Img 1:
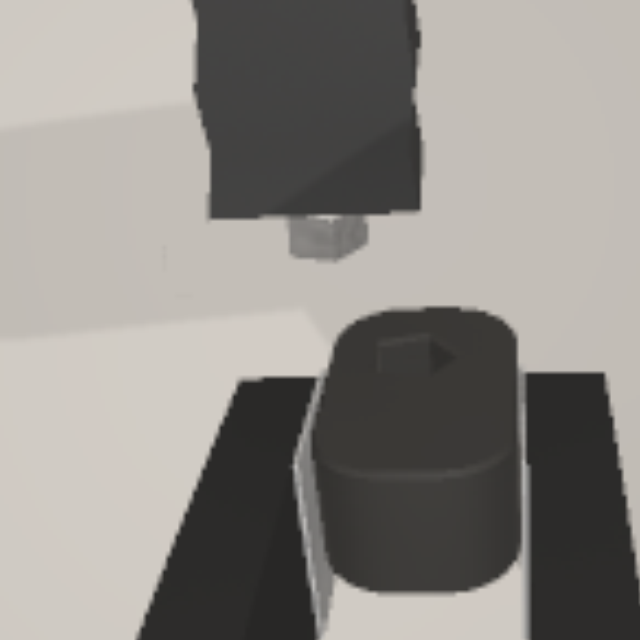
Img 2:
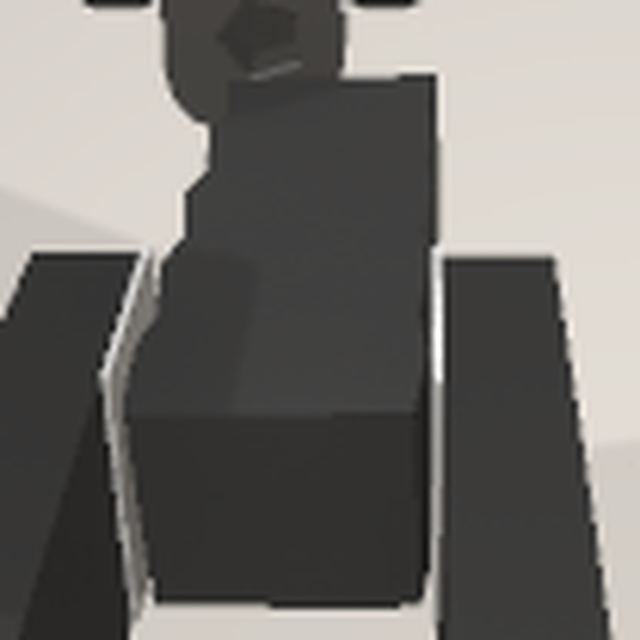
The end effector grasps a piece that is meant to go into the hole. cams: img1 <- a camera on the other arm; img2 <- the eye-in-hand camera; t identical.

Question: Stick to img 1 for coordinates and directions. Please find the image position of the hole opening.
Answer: (413, 354)

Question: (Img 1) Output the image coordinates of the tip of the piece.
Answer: (327, 246)

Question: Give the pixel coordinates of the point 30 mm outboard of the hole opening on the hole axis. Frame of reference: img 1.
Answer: (398, 111)

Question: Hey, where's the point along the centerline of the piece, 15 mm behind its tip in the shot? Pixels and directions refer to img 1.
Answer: (318, 128)

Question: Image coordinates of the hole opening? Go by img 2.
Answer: (260, 40)

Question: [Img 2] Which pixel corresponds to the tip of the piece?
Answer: (341, 131)

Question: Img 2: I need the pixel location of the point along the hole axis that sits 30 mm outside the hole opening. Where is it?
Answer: (234, 139)

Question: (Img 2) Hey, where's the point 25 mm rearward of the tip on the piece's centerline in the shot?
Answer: (325, 225)

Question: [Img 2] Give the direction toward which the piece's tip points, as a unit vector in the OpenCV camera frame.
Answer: [0.03, -0.47, 0.88]

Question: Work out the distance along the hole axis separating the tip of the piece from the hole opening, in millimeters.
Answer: 11 mm

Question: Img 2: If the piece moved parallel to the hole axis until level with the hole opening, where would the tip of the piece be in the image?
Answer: (345, 95)

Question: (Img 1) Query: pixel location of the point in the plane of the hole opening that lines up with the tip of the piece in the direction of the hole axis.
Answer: (335, 327)

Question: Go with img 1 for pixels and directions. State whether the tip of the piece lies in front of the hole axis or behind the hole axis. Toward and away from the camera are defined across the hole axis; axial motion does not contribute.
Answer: Behind

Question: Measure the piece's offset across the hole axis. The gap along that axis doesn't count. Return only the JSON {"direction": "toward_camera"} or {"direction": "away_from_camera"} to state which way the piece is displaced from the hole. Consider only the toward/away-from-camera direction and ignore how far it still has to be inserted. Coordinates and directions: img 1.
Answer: {"direction": "away_from_camera"}

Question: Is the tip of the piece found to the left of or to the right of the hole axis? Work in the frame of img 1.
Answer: Left

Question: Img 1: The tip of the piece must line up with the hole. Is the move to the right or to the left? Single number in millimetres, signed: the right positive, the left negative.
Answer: 9

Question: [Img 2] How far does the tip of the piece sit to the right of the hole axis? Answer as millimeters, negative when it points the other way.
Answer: 12

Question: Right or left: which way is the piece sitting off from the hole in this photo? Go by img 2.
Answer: right

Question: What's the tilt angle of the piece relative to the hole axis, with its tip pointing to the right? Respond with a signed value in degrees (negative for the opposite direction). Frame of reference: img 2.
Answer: 1
